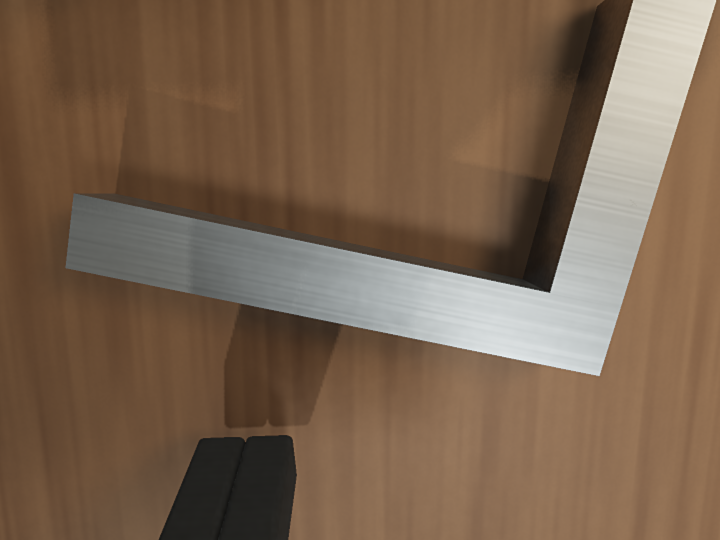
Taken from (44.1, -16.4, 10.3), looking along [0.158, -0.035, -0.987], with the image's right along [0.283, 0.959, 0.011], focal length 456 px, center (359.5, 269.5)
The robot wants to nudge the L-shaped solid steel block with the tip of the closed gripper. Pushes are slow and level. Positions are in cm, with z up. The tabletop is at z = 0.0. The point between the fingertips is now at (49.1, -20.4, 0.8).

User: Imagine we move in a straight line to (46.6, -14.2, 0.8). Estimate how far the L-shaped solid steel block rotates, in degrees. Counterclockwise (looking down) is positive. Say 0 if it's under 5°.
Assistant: 14
